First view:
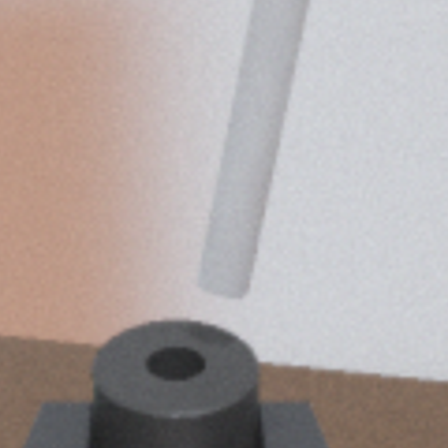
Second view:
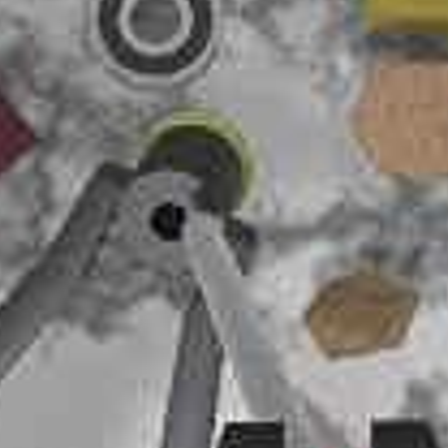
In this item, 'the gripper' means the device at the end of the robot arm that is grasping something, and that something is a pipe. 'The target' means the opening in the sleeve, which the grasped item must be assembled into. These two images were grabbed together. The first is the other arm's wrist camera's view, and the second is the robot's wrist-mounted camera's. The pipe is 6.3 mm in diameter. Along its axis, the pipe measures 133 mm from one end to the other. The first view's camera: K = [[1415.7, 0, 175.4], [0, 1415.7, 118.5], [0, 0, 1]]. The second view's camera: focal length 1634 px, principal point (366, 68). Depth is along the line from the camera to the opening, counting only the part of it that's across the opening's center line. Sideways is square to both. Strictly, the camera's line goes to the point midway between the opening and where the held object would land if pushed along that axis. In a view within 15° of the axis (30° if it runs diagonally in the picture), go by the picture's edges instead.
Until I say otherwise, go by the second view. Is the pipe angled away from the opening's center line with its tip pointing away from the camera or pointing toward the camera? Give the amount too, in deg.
away, 11°

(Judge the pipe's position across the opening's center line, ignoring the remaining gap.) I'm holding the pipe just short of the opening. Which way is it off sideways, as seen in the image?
Right.

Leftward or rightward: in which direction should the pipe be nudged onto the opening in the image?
Leftward

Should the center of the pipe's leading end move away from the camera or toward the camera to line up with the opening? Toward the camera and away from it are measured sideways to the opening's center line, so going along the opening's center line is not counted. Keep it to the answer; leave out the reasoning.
away

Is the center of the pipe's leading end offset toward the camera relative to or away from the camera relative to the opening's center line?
toward

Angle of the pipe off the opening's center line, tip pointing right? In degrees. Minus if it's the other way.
-11

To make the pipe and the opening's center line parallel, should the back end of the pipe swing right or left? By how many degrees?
left, 11°
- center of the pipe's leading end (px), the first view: (222, 287)
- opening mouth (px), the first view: (175, 363)
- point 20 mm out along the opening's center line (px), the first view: (175, 213)
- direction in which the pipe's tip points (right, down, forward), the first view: [-0.18, 0.95, 0.24]
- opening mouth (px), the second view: (169, 222)
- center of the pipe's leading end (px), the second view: (201, 230)
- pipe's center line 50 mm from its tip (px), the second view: (237, 320)
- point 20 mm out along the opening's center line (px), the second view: (149, 263)
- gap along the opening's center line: 7.8 mm
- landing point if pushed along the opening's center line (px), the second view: (207, 215)
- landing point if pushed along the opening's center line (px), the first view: (221, 343)
